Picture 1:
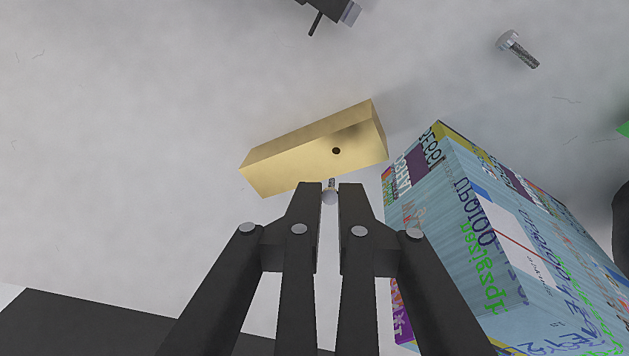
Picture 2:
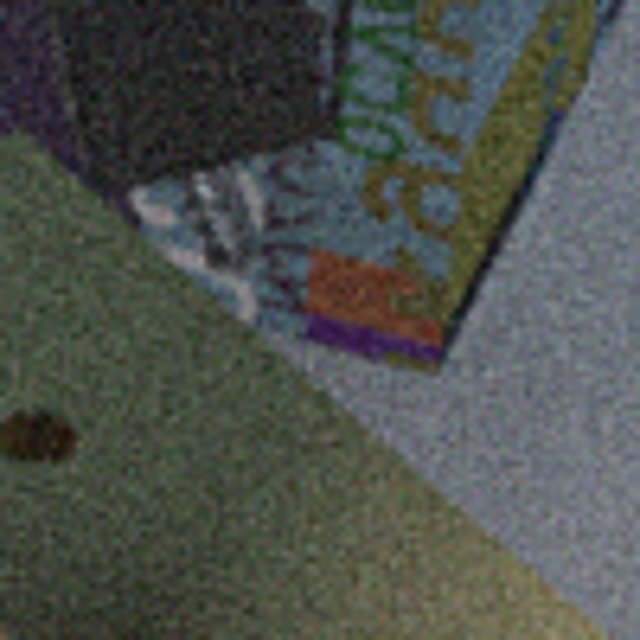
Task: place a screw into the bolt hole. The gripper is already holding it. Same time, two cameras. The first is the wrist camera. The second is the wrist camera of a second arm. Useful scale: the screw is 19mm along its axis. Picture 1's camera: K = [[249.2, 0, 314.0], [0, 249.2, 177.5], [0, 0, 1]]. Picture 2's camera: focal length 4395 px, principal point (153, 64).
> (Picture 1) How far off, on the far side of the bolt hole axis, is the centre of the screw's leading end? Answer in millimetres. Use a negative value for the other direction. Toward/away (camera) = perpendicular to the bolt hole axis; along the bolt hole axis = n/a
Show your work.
Picture 1: tip at (332, 180), bolt hole at (336, 150)
Picture 2: tip at (234, 257), bolt hole at (37, 437)
Let g be the gap along the axis, d the offset away from picture 1's camera, and s the offset to the right in picture 1
s ≈ 0.2 mm
In picture 1 it looks 13.9 mm out along the axis: 0.55 g + 0.83 d = 13.9
In picture 2 it looks 9.2 mm out along the axis: 0.76 g + 0.06 d + 0.65 s = 9.2
Solving: g = 11.2 mm, d = 9.3 mm
Answer: +9.3
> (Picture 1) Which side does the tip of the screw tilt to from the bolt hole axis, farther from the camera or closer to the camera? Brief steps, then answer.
If it were straight, the screw would be seen about 40° from end-on
It's seen about 22° from end-on
Its back end leans 40 - 22 = 18° closer to the camera, so its tip points farther from the camera
Answer: Farther
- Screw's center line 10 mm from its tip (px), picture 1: (330, 188)
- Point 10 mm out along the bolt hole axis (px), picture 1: (334, 162)
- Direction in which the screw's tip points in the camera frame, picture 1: [0.11, -0.36, 0.93]
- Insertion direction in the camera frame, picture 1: [0.15, -0.63, 0.76]
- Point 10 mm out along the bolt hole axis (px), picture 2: (44, 282)
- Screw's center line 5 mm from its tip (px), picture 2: (208, 180)
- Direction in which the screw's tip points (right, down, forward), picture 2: [0.27, 0.77, 0.58]
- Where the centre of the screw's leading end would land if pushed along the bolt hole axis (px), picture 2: (221, 432)
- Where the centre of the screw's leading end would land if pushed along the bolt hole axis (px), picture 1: (334, 166)
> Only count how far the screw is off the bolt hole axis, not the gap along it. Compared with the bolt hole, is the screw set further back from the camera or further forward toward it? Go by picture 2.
Further back
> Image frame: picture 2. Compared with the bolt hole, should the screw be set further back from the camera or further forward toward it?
Further forward
